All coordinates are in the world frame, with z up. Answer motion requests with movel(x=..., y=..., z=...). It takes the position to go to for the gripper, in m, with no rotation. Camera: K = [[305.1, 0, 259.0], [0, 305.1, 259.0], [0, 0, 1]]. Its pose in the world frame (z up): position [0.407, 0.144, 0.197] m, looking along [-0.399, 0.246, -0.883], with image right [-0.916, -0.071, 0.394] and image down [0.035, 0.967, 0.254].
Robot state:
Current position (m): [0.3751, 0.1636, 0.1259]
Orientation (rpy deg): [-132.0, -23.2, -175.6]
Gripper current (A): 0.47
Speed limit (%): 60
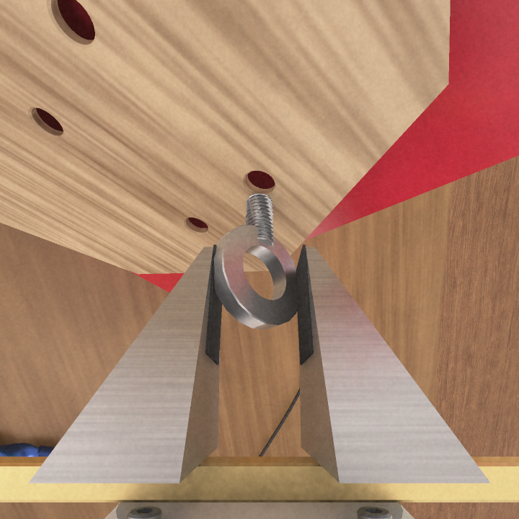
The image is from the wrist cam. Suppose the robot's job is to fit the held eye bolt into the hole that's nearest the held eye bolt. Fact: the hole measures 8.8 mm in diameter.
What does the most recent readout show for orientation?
[-132.0, -23.2, -175.6]
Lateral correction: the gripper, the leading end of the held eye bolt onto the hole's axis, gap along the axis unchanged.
movel(x=0.3772, y=0.1595, z=0.1292)
